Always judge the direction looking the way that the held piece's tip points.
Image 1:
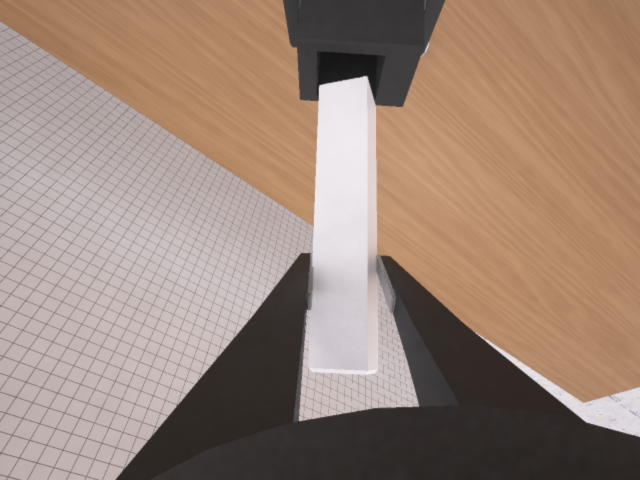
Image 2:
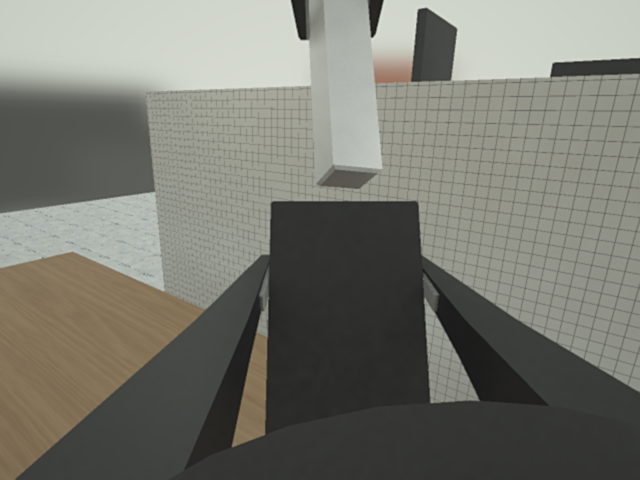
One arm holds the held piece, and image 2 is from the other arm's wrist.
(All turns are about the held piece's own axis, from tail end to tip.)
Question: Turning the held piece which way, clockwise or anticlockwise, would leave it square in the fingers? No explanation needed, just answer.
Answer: Clockwise
